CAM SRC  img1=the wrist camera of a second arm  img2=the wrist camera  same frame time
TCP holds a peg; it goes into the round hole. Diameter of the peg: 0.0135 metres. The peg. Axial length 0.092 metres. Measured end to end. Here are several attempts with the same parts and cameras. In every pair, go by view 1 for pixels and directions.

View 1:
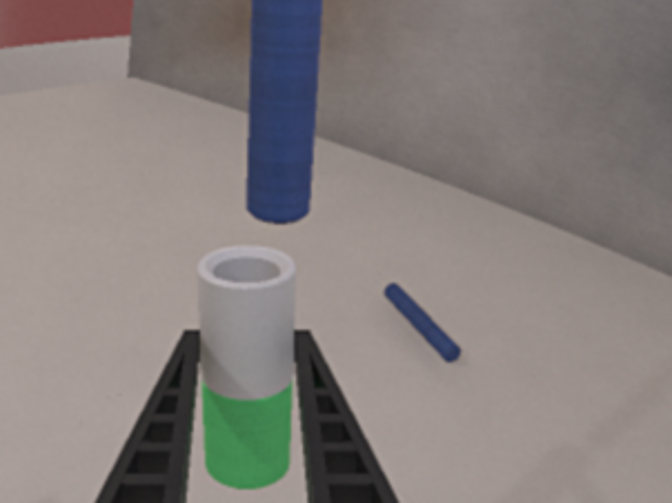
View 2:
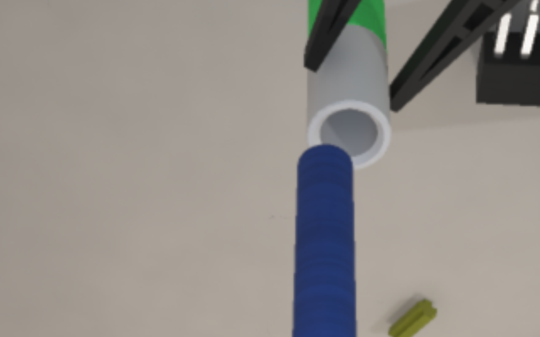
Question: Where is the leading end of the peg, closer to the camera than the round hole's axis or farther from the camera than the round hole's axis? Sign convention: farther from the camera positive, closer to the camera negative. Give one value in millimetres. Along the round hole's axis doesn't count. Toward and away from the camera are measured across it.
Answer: 0.6
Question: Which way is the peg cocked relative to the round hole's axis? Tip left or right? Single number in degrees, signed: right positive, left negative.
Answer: -2
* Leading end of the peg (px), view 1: (277, 213)

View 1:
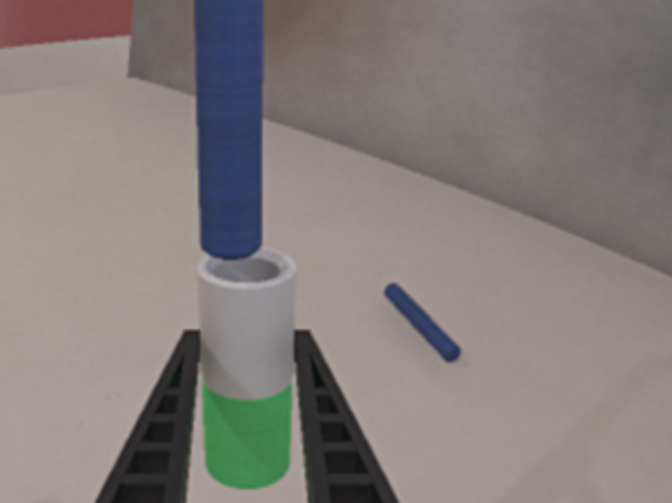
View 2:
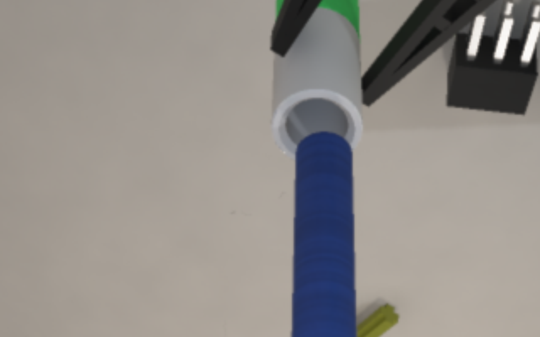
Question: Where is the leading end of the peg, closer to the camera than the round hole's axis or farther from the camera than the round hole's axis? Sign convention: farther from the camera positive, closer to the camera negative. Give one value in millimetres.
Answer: 2.2
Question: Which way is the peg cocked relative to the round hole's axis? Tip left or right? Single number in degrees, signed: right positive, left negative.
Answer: 0
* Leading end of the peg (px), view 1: (231, 249)

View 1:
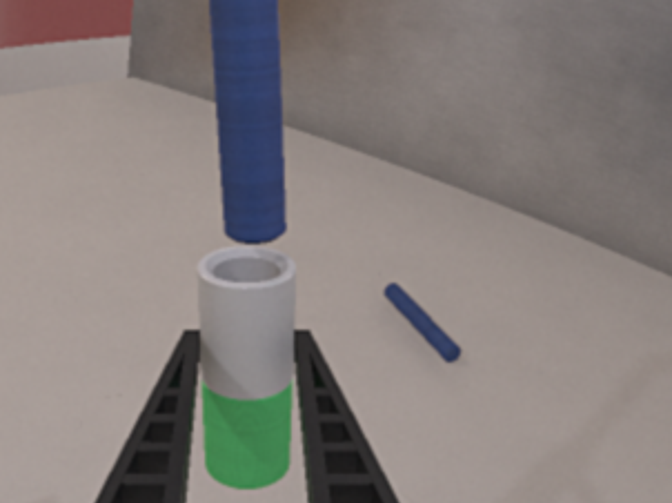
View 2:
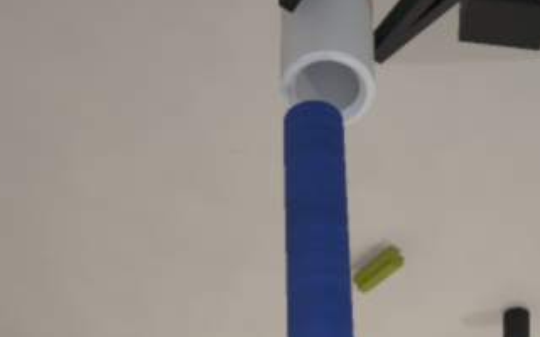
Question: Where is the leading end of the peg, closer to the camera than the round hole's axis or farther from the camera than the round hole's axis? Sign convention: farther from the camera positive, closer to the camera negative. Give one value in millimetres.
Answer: 2.8
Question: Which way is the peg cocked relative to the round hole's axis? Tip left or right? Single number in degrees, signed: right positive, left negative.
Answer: 3
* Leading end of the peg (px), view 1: (255, 234)

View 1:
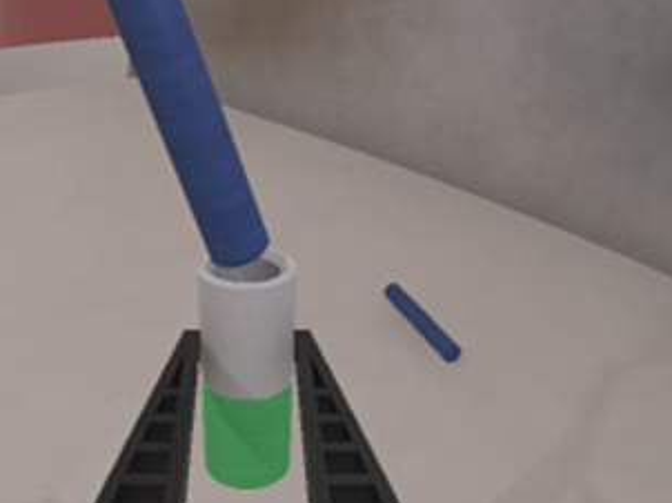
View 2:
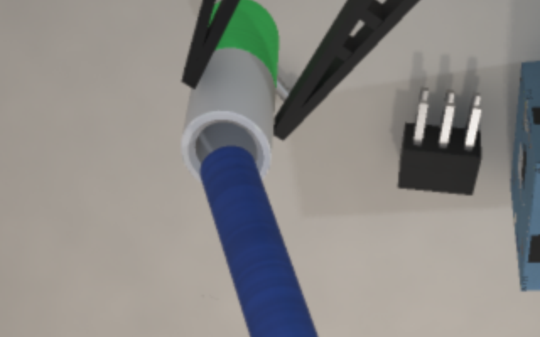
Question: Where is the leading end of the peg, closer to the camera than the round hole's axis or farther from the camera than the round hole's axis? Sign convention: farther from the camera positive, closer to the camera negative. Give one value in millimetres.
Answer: 1.4
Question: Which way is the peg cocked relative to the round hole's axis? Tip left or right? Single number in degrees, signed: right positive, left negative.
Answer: 18
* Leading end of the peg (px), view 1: (241, 254)

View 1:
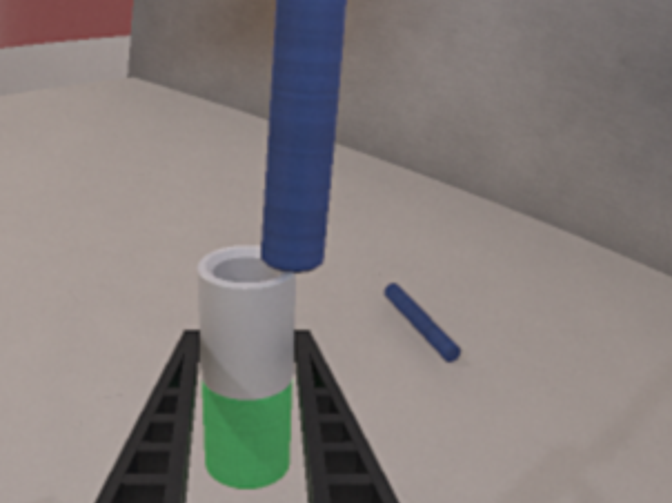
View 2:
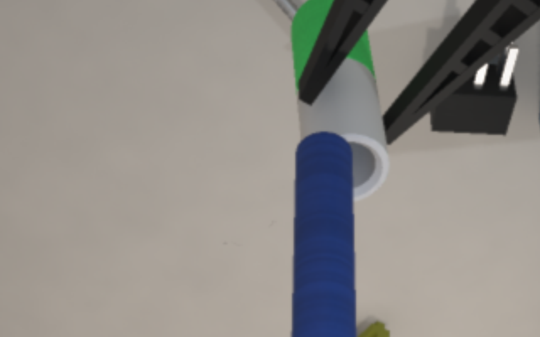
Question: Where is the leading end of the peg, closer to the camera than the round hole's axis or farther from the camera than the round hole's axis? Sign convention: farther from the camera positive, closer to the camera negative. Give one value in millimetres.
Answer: -3.4
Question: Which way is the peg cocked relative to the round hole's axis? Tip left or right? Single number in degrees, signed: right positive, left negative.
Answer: -3
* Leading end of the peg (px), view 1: (291, 263)

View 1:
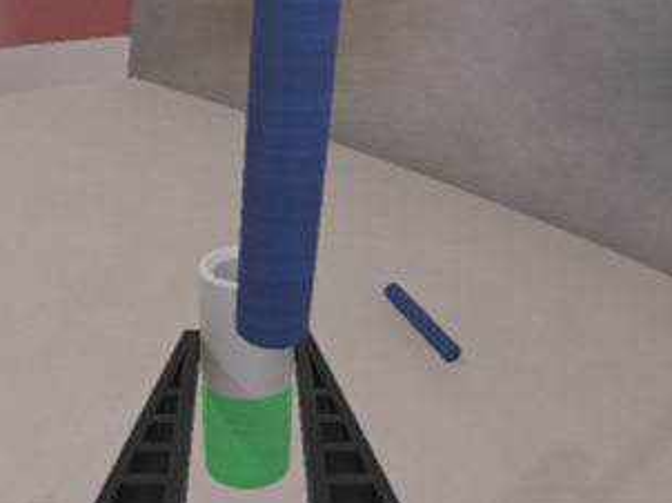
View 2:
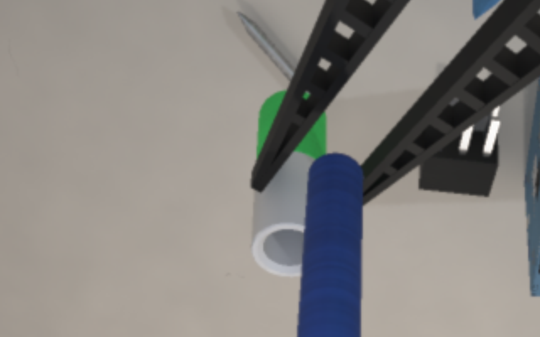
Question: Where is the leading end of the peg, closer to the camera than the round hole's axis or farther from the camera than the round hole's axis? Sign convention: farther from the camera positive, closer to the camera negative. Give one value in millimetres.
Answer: -30.3
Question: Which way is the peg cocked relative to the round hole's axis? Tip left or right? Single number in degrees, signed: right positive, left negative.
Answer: -3
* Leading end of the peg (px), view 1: (271, 333)
